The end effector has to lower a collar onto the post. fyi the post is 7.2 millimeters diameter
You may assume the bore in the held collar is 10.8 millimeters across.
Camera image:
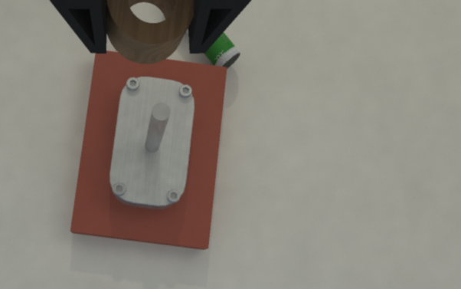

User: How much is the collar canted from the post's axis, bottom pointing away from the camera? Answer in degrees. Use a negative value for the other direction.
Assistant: 7
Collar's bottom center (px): (144, 24)
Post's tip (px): (161, 111)
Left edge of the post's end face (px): (152, 109)
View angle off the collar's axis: 26°
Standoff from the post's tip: 54.2 mm
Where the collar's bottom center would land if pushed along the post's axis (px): (135, 110)
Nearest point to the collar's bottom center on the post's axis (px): (183, 26)
